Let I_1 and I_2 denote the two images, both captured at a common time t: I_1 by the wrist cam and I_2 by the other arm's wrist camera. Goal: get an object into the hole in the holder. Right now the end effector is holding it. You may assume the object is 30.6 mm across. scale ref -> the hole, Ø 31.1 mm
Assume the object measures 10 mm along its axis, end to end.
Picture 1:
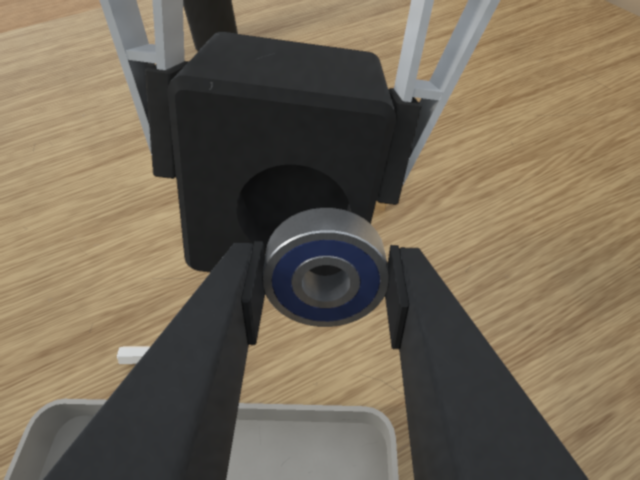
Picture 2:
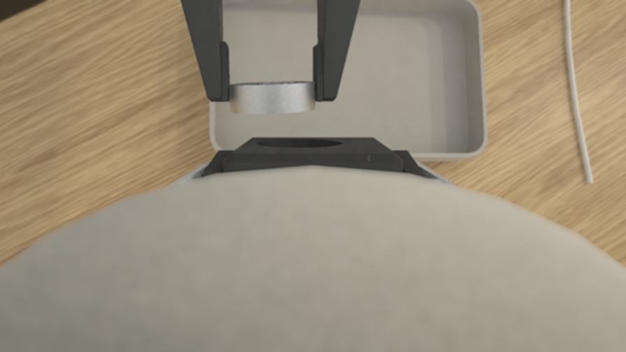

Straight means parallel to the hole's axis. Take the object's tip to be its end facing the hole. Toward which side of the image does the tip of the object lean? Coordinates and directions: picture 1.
Left
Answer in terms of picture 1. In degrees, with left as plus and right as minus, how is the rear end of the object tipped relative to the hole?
-2°
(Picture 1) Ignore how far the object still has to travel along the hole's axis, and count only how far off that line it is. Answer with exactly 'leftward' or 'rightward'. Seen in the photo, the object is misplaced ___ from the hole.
rightward
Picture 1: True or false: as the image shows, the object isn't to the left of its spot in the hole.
True
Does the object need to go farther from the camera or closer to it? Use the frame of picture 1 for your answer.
Closer to the camera, by 4.6 mm.
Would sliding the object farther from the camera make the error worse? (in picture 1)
Yes
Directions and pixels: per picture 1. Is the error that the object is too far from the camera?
Yes
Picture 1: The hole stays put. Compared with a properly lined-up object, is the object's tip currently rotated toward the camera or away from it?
The tip is rotated 3° away from the camera.
